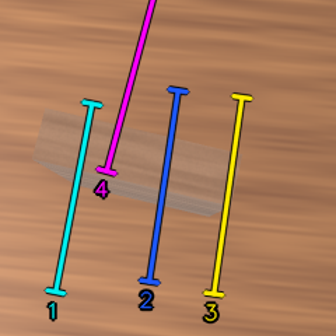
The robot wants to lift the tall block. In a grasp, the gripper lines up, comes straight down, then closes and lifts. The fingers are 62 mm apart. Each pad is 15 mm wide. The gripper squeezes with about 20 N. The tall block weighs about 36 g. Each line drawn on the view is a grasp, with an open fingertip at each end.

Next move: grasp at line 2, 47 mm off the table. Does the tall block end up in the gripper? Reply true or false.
true
